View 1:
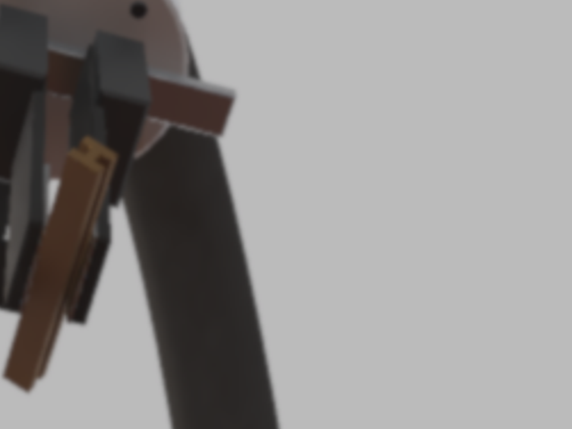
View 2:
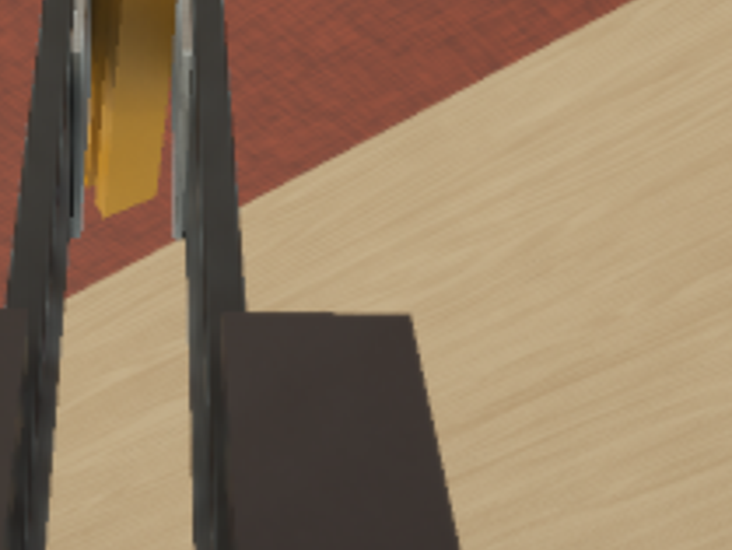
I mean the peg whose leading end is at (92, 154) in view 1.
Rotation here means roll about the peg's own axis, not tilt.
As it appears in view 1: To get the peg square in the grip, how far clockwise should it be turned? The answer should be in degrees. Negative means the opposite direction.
-28.1
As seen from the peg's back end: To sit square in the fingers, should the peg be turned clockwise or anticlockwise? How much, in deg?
28.1° clockwise
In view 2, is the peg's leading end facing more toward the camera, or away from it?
Away
